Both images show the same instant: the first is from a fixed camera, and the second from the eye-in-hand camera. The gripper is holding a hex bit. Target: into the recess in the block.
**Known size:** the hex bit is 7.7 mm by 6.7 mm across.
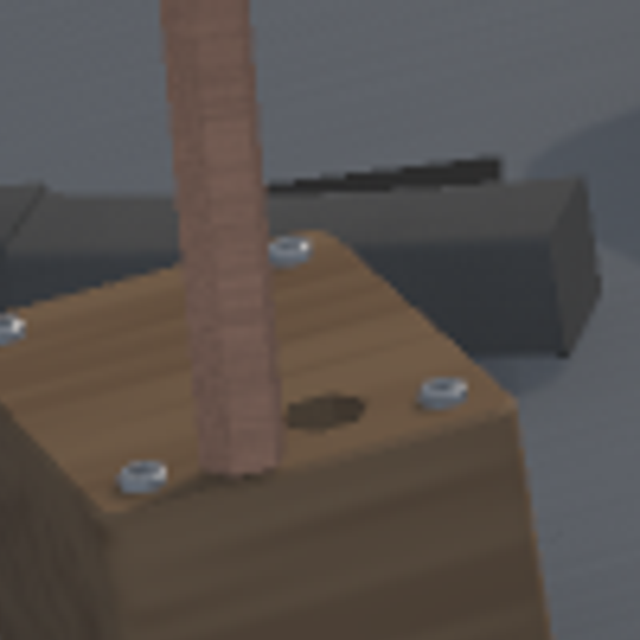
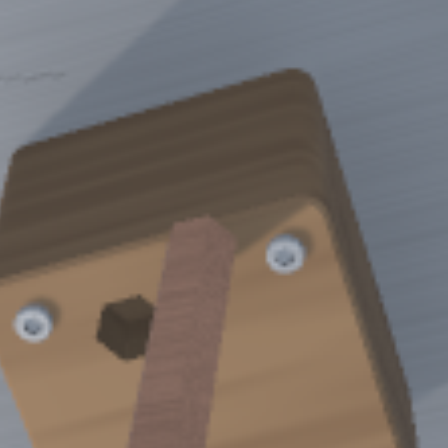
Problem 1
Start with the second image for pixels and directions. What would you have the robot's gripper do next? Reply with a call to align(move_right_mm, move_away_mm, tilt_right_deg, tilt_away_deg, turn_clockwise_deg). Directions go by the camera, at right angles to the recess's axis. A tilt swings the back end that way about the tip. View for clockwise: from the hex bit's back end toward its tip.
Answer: align(-6.7, 10.9, 4, -9, -1)
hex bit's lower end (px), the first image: (243, 466)
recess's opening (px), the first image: (323, 412)
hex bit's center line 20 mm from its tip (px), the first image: (224, 234)
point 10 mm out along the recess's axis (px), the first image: (305, 305)
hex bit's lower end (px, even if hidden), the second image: (201, 243)
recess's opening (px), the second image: (132, 328)
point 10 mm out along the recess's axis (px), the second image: (128, 374)
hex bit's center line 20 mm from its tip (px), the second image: (180, 361)
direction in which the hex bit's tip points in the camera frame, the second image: [0.13, -0.60, 0.79]
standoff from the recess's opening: 0.1 cm
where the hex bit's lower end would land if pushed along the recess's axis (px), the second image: (201, 240)
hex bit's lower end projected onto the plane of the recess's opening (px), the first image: (244, 474)
